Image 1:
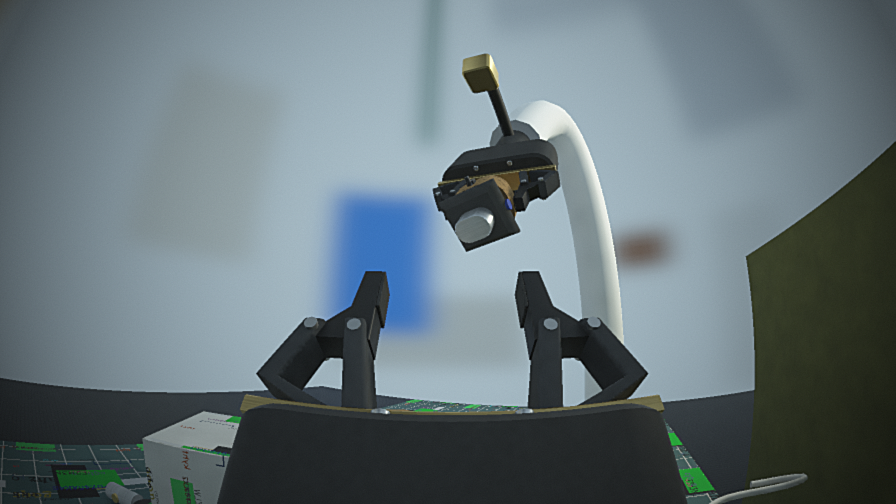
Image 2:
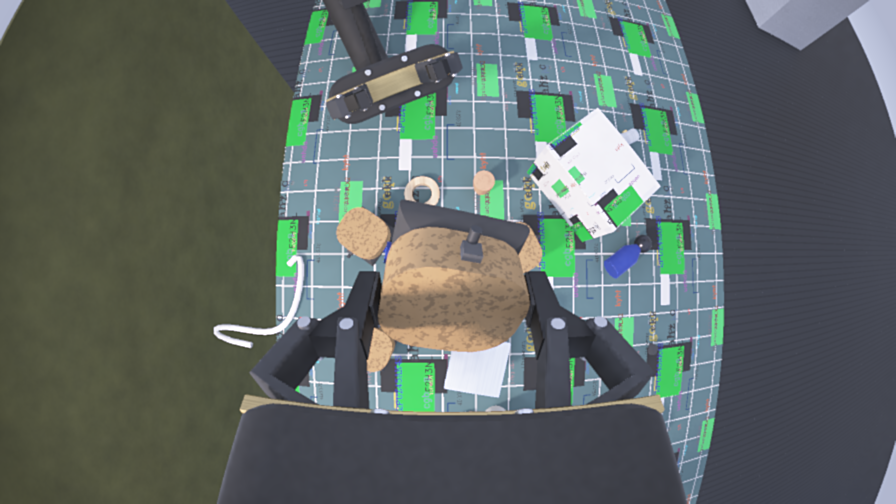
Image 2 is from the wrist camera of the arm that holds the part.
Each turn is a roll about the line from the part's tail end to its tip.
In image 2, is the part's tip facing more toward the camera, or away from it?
away

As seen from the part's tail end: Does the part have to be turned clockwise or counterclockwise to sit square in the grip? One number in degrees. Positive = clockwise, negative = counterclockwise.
-15

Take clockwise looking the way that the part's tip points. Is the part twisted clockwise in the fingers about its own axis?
yes
